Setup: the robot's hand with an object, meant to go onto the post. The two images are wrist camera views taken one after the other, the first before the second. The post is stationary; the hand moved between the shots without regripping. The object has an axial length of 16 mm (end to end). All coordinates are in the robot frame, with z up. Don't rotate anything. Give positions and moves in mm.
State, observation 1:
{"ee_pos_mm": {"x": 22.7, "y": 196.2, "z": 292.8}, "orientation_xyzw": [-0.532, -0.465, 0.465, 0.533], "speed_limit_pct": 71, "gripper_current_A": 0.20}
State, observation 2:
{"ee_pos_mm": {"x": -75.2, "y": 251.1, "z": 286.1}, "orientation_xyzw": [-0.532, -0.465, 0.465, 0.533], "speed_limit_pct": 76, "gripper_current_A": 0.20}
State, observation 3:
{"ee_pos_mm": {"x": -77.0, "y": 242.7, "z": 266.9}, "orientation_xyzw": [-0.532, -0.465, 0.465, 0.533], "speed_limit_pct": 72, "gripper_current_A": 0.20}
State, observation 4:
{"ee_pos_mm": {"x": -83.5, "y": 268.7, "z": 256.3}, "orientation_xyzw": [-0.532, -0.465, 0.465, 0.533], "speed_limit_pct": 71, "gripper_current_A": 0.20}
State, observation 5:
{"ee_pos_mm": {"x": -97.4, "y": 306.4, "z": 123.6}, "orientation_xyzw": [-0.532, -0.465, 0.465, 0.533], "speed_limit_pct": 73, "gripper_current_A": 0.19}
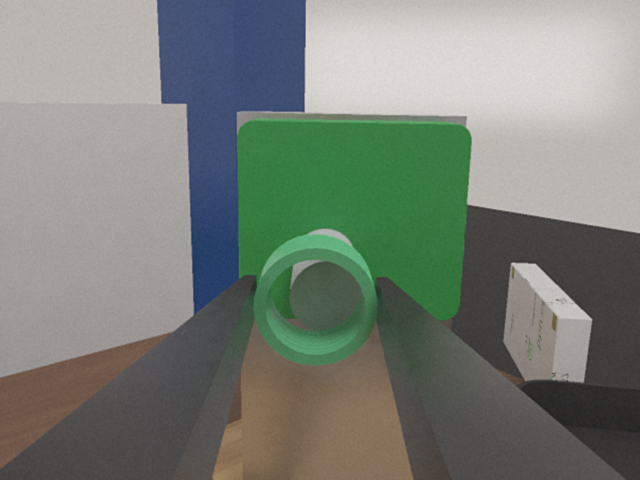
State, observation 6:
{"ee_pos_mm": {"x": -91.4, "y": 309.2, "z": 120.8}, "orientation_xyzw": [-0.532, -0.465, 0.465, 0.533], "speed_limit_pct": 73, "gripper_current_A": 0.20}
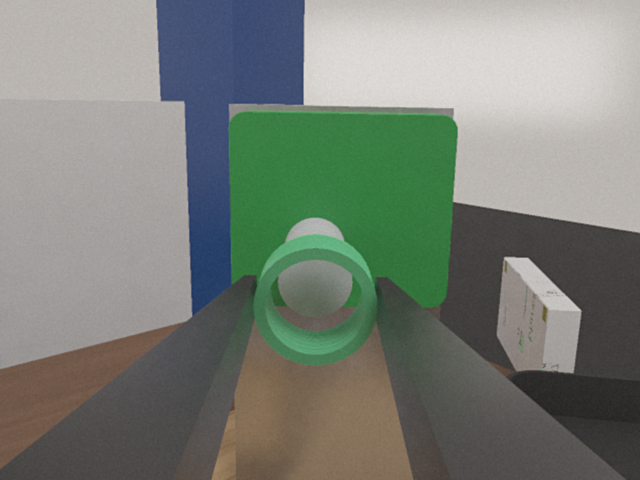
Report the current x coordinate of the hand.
-91.4 mm
